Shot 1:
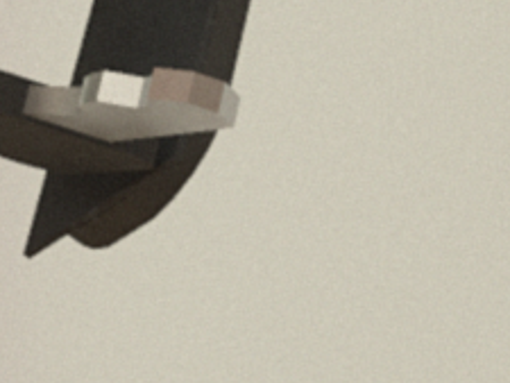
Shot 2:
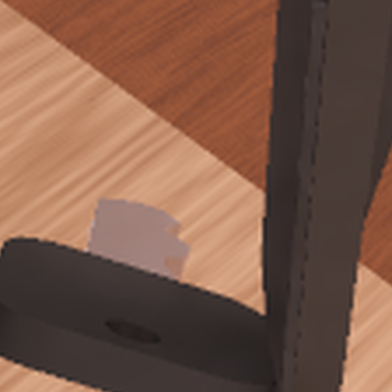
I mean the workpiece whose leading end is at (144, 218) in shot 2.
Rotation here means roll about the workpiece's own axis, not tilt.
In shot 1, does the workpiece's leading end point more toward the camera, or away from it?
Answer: Toward
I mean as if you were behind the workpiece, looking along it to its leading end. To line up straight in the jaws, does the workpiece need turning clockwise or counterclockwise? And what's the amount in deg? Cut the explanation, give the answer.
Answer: Counterclockwise, 18°
